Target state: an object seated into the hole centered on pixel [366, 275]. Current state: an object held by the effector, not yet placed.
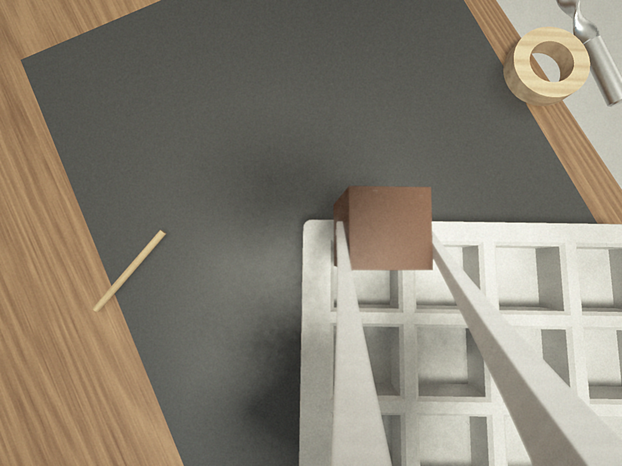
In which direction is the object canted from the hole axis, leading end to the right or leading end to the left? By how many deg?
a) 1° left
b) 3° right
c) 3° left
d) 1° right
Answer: c
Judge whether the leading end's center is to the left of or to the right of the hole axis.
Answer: Left
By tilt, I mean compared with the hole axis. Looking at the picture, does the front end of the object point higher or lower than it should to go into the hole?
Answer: higher
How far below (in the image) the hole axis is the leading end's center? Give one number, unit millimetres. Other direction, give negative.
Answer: -20.0
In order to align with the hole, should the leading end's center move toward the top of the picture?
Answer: No
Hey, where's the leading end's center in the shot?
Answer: (364, 235)
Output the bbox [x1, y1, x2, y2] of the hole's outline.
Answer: [333, 242, 399, 309]
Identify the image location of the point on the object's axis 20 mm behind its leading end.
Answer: (374, 232)
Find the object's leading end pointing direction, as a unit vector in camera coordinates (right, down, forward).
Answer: [-0.06, 0.07, 1.00]
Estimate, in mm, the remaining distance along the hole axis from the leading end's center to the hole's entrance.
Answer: Hard to tell from nearly end-on: roughly 2 to 19 mm. A look from the side would settle it.
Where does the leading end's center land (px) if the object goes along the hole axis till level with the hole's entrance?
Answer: (362, 236)
